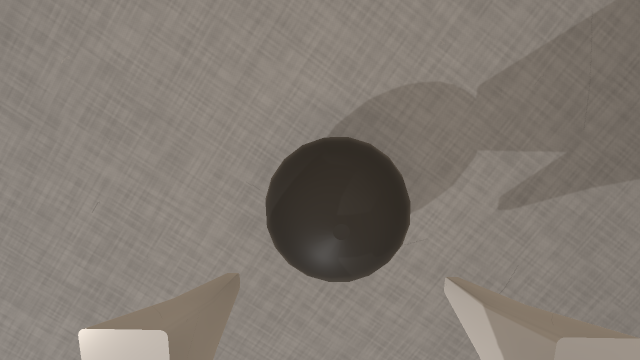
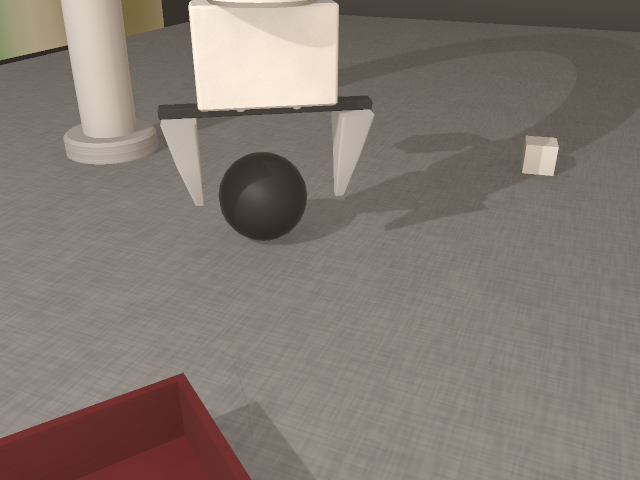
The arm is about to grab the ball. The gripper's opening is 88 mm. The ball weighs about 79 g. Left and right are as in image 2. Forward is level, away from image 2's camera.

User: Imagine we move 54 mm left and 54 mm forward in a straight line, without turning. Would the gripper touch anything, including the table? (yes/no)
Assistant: yes
